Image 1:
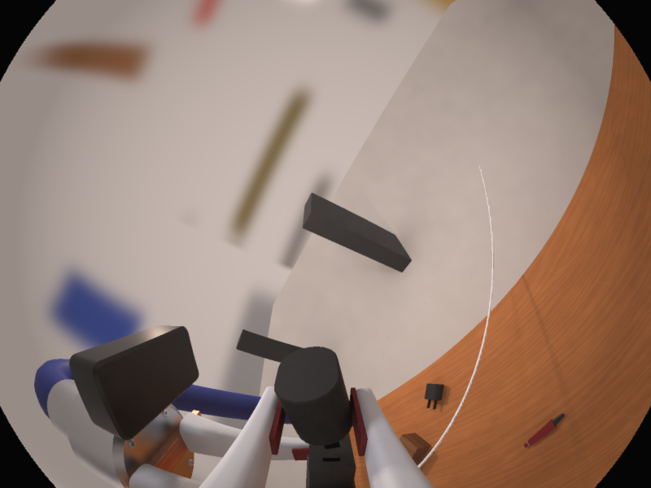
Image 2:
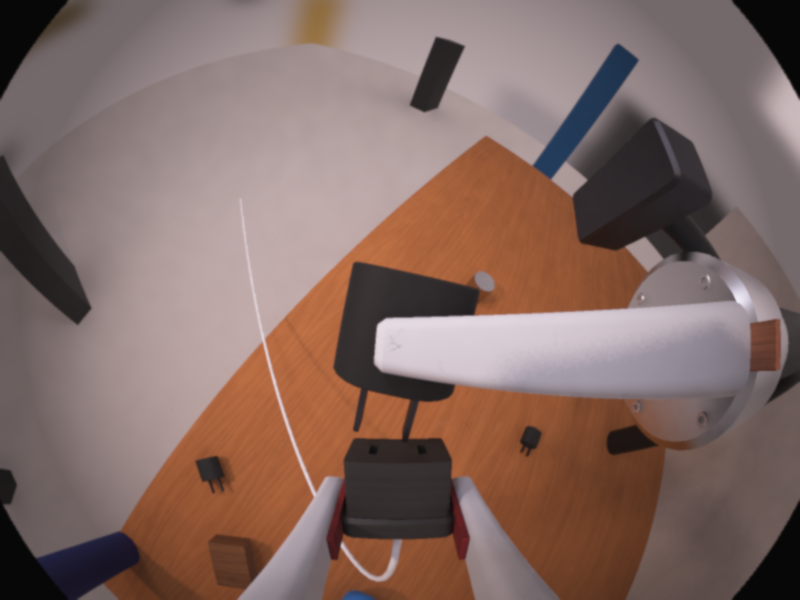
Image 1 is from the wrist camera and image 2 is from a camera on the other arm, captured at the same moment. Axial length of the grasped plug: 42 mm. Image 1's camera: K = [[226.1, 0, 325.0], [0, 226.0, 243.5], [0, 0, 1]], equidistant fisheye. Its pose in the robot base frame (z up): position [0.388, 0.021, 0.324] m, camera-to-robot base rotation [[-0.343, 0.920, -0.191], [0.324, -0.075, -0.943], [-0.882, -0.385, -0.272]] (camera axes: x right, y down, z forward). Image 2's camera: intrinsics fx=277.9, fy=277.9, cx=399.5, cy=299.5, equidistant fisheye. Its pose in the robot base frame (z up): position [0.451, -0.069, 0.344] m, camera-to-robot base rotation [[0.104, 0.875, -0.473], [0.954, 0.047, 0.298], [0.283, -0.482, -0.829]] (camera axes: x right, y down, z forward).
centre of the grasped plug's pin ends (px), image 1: (332, 435)
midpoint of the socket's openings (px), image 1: (330, 449)
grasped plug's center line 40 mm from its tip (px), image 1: (307, 374)
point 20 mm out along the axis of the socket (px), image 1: (332, 417)
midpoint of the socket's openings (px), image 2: (397, 449)
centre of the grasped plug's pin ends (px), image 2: (380, 431)
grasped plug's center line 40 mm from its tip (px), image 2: (415, 281)
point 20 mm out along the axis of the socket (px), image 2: (397, 377)
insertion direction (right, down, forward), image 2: [0.00, 0.99, -0.16]
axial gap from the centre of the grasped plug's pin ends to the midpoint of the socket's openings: 5 mm
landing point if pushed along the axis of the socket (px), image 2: (381, 448)
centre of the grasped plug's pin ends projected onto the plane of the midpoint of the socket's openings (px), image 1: (331, 443)

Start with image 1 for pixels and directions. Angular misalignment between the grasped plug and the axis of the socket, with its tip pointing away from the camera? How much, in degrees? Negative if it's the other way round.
+14

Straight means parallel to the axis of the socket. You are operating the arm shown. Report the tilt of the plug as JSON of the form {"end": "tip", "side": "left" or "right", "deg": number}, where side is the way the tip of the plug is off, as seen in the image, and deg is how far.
{"end": "tip", "side": "right", "deg": 13}

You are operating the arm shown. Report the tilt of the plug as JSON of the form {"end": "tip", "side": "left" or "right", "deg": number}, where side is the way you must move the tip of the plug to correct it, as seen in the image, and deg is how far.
{"end": "tip", "side": "left", "deg": 13}

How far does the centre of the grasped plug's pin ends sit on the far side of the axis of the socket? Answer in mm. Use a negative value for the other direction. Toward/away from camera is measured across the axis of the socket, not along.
+4

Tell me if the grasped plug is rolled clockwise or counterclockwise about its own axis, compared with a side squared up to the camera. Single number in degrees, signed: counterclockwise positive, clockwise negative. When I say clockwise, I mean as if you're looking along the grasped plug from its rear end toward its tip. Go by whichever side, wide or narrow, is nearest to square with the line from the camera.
-14
